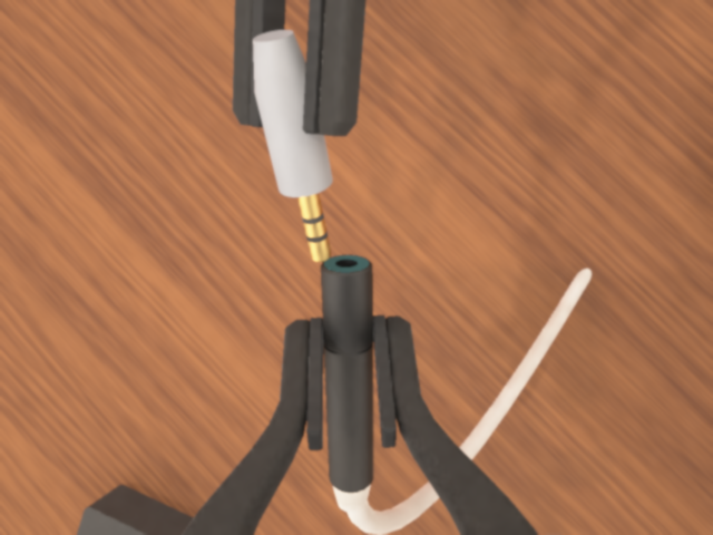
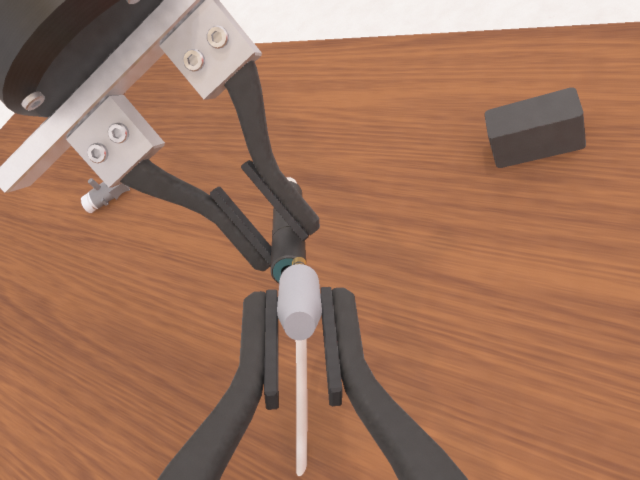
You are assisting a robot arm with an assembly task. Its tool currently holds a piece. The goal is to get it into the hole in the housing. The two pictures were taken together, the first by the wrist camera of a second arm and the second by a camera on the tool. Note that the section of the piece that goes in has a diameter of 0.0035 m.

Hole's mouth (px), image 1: [346, 263]
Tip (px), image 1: [322, 258]
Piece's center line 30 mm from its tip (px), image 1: [283, 83]
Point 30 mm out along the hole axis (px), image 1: [342, 81]
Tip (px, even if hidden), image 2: [299, 263]
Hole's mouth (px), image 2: [288, 271]
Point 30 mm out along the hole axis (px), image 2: [289, 352]
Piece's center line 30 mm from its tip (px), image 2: [299, 311]
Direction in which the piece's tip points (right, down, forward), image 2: [-0.03, -0.27, 0.96]
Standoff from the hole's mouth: 1.5 mm
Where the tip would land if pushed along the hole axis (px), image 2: [299, 260]
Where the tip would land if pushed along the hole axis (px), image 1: [322, 266]
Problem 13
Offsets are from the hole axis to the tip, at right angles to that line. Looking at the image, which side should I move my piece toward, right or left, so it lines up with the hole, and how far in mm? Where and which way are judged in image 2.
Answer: Left, 2.6 mm
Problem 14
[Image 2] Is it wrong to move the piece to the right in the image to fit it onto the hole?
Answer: Yes
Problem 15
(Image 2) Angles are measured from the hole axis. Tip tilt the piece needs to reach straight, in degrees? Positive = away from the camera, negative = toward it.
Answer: -14°
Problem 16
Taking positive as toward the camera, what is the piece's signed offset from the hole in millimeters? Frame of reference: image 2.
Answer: +3.3 mm
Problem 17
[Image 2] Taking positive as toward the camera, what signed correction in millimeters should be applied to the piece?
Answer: -3.3 mm
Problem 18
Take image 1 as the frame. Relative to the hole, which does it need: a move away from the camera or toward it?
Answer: away
